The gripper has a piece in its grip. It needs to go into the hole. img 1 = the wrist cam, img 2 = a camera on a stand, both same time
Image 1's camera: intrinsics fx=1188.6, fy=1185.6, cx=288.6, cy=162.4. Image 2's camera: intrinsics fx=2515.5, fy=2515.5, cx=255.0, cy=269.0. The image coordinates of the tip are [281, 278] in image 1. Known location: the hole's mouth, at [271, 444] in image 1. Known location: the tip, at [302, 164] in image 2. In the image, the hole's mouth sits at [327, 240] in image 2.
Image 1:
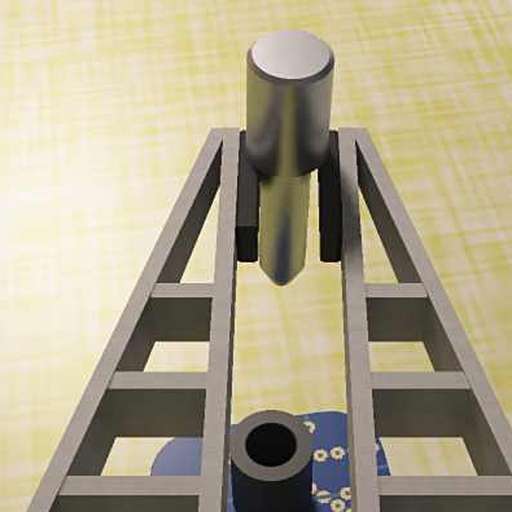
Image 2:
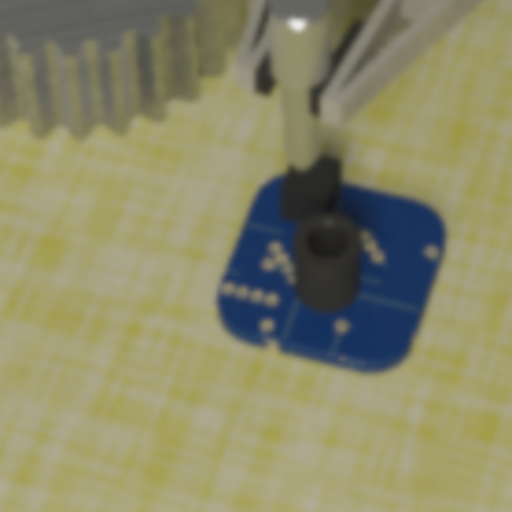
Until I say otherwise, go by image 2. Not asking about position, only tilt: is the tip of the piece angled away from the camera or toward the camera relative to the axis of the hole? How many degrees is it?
Toward, 3.1 deg

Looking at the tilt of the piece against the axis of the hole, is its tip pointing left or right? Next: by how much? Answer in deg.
Right, 0.5 deg

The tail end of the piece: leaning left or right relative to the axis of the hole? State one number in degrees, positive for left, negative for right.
0.5

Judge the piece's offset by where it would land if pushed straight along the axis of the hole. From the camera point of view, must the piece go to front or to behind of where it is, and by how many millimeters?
To behind, 4.3 mm

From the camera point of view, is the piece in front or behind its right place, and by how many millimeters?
In front, 4.3 mm
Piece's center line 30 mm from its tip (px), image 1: [289, 76]
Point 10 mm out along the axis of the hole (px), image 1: [270, 395]
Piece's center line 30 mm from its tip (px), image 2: [299, 16]
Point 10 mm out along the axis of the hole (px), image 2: [327, 200]
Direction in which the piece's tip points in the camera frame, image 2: [0.03, 0.61, 0.79]
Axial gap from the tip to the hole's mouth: 0.0244 m
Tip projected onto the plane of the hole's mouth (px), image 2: [303, 264]
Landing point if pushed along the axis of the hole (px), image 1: [282, 407]
